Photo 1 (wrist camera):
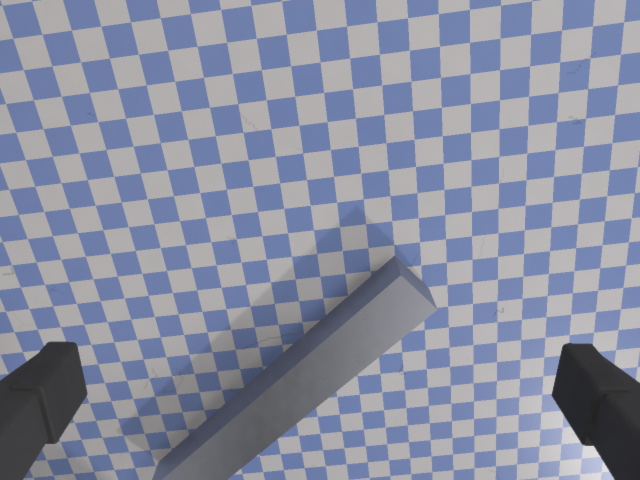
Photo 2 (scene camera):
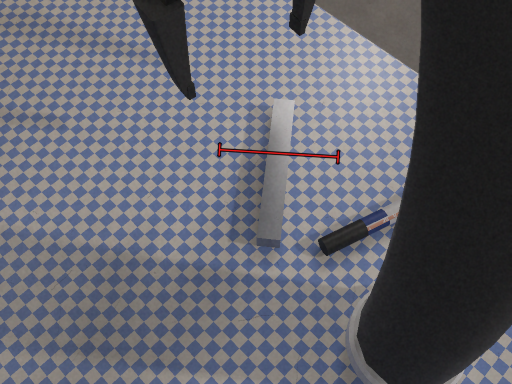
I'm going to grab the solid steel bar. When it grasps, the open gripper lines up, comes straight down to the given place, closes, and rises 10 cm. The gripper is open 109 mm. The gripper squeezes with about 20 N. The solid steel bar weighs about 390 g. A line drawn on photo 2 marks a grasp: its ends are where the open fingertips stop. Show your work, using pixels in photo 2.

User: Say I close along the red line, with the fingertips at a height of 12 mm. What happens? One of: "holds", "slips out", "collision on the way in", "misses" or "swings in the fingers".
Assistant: Open fingertips: [219, 149] and [338, 157]
Way in: clear.
The fingers overlap it by 4 mm from their tips.
Width at the pads: 20 mm
Once gripped, the pads press on it head-on.
Weight: about 390 g
Center of mass: [276, 168], 14 mm horizontally from the middle of where it's gripped
The pads can hold that.
Answer: holds
